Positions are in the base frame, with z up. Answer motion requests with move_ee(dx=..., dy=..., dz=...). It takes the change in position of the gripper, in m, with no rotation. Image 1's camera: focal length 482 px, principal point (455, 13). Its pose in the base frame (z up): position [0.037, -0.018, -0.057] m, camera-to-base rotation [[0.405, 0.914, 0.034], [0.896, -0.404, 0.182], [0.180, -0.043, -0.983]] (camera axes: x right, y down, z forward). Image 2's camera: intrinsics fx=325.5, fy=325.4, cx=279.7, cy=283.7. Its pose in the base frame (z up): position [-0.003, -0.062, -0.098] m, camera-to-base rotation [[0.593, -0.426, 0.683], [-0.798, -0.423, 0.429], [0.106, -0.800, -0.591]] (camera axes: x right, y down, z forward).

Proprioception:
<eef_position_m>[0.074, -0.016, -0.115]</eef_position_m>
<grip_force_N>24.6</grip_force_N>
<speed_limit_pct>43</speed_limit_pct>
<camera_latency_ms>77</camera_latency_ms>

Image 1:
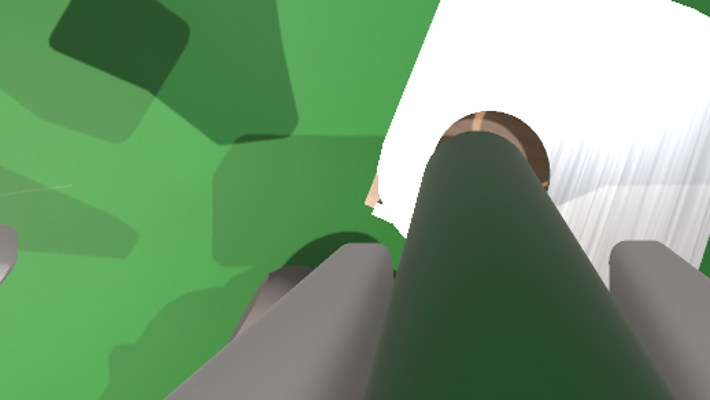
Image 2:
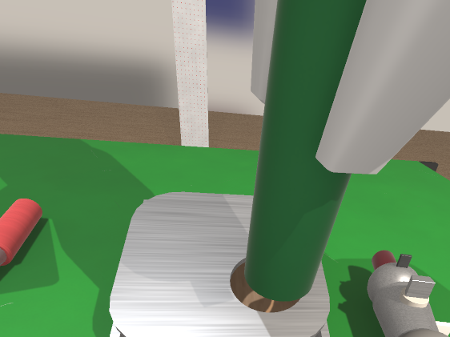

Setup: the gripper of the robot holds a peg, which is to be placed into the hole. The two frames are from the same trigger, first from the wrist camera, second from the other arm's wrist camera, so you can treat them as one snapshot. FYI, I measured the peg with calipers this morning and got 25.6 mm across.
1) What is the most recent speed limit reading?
43%

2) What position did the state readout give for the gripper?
[0.074, -0.016, -0.115]

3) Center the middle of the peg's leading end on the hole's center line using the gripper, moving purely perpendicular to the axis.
move_ee(dx=-0.001, dy=0.004, dz=0.000)
